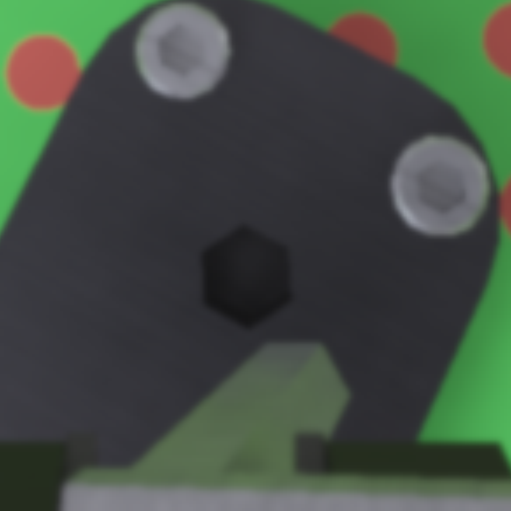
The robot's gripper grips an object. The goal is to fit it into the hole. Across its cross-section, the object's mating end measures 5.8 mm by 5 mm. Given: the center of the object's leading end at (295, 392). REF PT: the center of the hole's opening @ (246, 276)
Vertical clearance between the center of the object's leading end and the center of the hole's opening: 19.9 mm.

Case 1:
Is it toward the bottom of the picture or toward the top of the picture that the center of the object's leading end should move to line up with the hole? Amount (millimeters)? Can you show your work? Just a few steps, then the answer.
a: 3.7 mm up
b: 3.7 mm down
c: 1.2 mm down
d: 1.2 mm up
Tip at (295, 392), hole at (246, 276)
Gap along the axis ≈ 19.9 mm
Pushed straight in, it lands at (294, 337)
Its miss has a component of 60.6 px toward the bottom of the picture
Scale that way ≈ 16.33 px/mm
Offset = 60.6 / 16.33 = 3.7 mm
Answer: a
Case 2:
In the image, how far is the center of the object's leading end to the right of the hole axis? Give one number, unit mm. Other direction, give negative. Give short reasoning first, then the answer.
Tip at (295, 392), hole at (246, 276)
Gap along the axis ≈ 19.9 mm
Pushed straight in, it lands at (294, 337)
Its miss has a component of 47.3 px to the right
Scale that way ≈ 15.45 px/mm
Offset = 47.3 / 15.45 = 3.1 mm
Answer: 3.1
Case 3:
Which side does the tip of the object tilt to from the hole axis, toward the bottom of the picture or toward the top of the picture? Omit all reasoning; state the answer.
Down
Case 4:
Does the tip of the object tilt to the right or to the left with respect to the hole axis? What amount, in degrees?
6° right
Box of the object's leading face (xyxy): [245, 342, 346, 444]
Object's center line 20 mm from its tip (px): (251, 453)
